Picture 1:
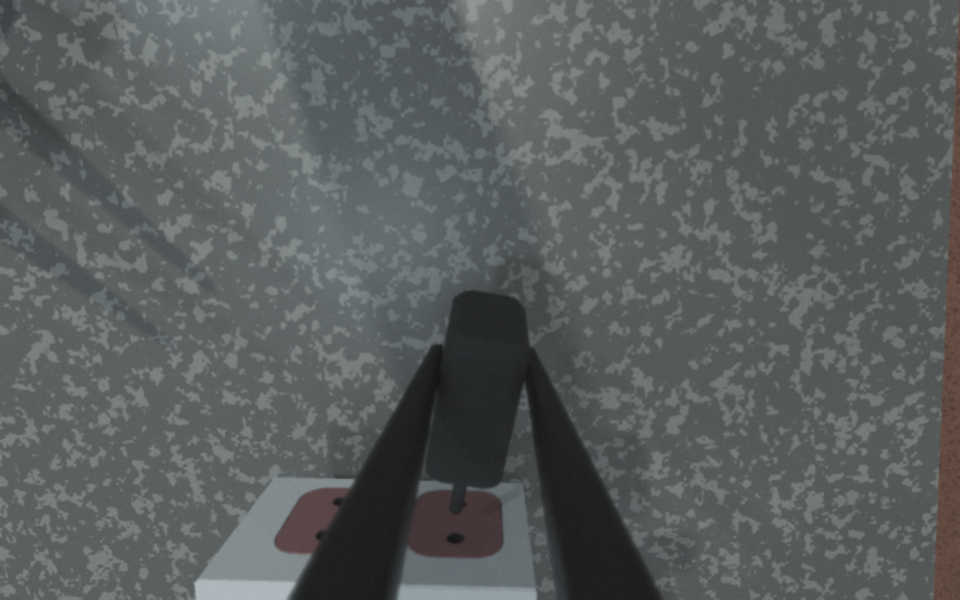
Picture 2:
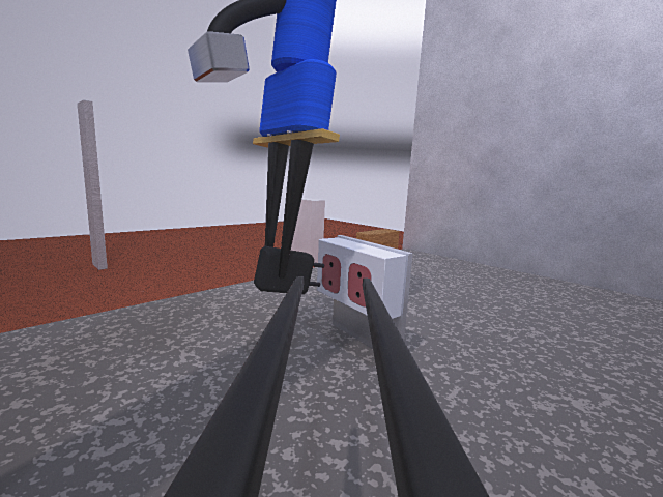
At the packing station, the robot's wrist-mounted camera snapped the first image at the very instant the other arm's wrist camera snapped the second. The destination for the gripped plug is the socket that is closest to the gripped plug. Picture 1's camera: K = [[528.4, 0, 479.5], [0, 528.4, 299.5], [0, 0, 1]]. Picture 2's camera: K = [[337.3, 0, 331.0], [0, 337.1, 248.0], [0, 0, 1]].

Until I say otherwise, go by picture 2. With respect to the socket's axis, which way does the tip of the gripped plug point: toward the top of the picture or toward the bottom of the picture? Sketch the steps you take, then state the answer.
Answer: Tip at (321,275)
50 mm back along its center line: (274,269)
If it were straight, that would be at (276,282)
The difference has a component of 13.4 px toward the top of the picture
At about 1.11 px/mm, that's 13.4 / 1.11 = 12.1 mm
Its tail end leans asin(12.1 / 50) = 14° that way, so its tip points toward the bottom of the picture
Answer: down
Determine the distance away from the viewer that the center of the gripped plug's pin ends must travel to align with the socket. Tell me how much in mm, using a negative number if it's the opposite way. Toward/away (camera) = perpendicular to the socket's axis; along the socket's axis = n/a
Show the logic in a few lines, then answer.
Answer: Picture 2: tip at (321,275), socket at (330,273)
Picture 1: tip at (457,488), socket at (457,520)
Let g be the gap along the axis, d the offset away from picture 2's camera, and s the offset downward in picture 2
s ≈ 0.0 mm
In picture 2 it looks 9.2 mm out along the axis: 0.8 g + 0.6 d = 9.2
In picture 1 it looks 0.0 mm across the axis (right is positive): 0.95 d - 0.3 s = 0.0
Solving: g = 11.5 mm, d = 0.0 mm
Answer: 0.0
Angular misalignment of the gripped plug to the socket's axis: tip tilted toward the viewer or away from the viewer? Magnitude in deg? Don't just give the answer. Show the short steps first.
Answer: Tip at (321,275)
50 mm back along its center line: (274,269)
If it were straight, that would be at (276,282)
The difference has a component of 1.7 px away from the viewer
At about 0.52 px/mm, that's 1.7 / 0.52 = 3.3 mm
Its tail end leans asin(3.3 / 50) = 4° that way, so its tip points toward the viewer
Answer: toward, 4°
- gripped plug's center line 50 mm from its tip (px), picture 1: (482,357)
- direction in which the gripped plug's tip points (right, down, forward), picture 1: [-0.16, 0.91, 0.38]
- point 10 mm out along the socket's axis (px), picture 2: (322,275)
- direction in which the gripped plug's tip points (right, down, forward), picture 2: [0.84, 0.14, 0.52]
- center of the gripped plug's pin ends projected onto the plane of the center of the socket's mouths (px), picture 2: (330,273)
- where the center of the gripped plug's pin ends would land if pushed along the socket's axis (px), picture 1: (457,520)
